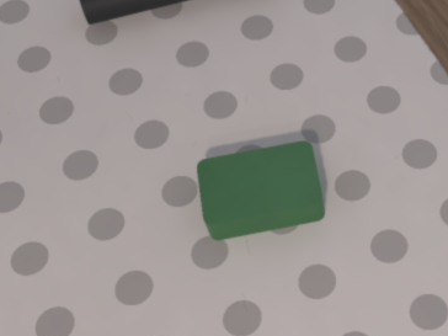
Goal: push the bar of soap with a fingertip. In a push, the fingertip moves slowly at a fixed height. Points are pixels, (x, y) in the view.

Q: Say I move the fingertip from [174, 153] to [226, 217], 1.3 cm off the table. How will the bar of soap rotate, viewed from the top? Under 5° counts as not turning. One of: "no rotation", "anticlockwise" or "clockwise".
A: anticlockwise
